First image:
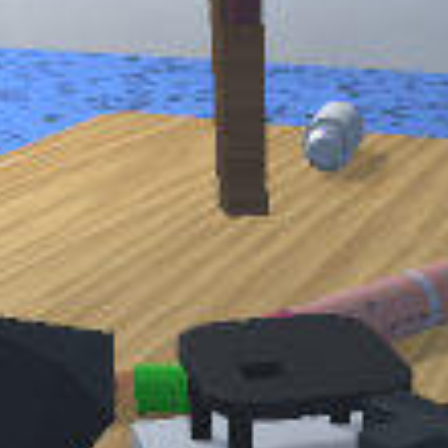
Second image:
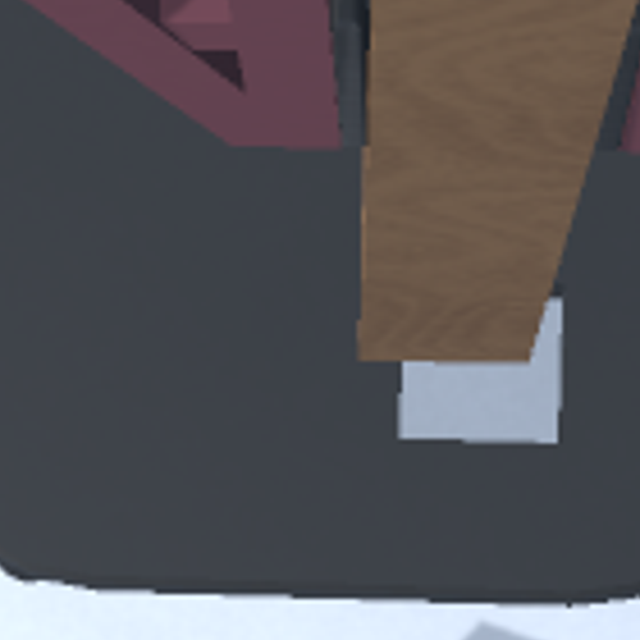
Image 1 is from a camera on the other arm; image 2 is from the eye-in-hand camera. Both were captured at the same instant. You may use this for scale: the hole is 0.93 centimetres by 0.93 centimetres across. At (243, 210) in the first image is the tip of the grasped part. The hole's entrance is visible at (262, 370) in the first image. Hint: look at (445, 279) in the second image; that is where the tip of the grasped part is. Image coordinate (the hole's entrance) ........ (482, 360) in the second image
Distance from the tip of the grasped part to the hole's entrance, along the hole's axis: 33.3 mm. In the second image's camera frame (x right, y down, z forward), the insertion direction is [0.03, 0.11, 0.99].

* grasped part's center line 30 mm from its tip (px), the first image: (238, 55)
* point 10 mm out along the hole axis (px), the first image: (261, 324)
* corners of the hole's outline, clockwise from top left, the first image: (235, 365), (278, 360), (290, 375), (246, 380)
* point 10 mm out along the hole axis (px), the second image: (485, 327)
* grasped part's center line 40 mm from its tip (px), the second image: (480, 50)
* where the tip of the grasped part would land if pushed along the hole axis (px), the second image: (439, 399)
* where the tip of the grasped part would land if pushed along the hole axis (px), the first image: (249, 367)
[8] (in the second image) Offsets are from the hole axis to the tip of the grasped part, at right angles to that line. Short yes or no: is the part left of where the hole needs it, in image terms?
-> Yes
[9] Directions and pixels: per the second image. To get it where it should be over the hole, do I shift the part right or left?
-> right
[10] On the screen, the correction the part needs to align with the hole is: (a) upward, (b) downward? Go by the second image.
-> (a) upward
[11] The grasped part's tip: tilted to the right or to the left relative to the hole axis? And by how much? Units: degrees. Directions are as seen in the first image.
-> left, 0.4°
